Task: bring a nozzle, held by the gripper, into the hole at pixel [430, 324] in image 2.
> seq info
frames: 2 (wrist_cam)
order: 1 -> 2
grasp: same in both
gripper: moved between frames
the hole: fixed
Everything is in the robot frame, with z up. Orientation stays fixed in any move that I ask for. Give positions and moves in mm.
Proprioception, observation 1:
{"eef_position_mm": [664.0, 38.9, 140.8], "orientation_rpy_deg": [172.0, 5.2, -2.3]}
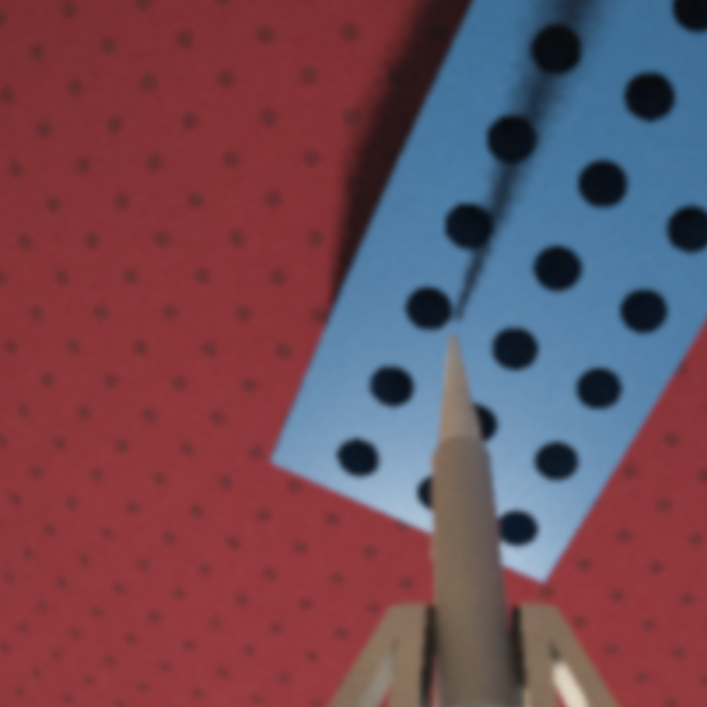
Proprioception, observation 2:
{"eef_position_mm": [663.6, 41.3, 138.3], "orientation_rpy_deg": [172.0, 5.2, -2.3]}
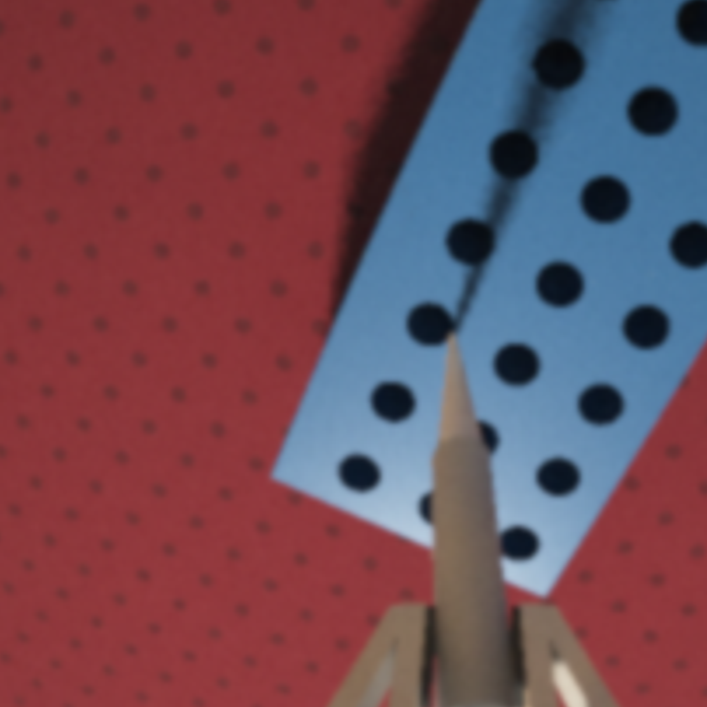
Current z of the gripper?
138.3

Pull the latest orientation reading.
[172.0, 5.2, -2.3]

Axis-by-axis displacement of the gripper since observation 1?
[-0.4, 2.4, -2.5]
